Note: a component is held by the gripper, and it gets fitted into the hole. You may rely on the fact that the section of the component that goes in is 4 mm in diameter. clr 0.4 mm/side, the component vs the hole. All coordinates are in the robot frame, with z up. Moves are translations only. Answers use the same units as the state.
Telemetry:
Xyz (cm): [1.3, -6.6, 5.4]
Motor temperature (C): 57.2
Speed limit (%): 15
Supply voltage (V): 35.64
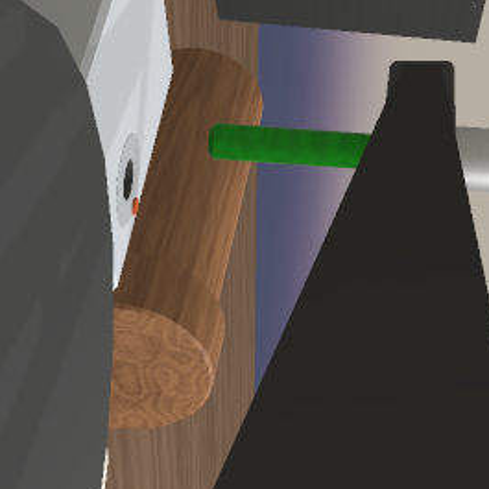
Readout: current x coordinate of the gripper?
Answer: 1.3

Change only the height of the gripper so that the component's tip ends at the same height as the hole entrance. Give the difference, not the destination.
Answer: [0.0, 0.0, -1.0]

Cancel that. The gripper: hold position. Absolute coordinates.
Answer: [1.3, -6.6, 5.4]
